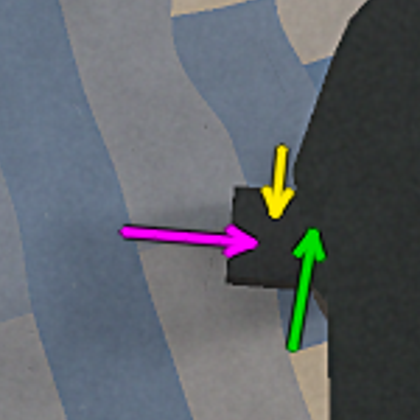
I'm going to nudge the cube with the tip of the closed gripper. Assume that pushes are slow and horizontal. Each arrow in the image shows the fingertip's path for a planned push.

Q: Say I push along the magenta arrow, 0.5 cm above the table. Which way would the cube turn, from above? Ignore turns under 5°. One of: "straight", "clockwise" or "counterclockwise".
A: straight
